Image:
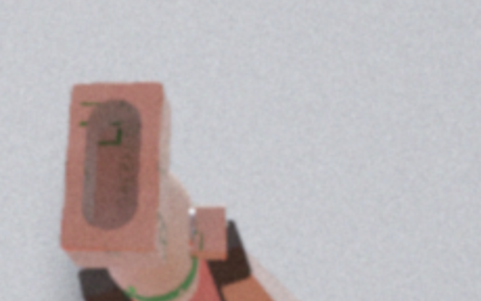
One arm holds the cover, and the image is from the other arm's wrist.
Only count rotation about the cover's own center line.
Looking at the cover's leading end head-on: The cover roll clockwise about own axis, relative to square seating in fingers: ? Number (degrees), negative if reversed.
20
